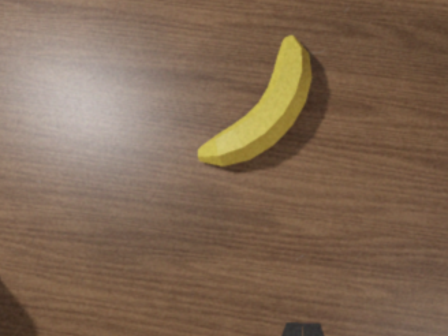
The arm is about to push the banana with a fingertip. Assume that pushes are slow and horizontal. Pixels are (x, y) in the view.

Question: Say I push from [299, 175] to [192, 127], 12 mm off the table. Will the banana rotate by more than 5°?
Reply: Yes
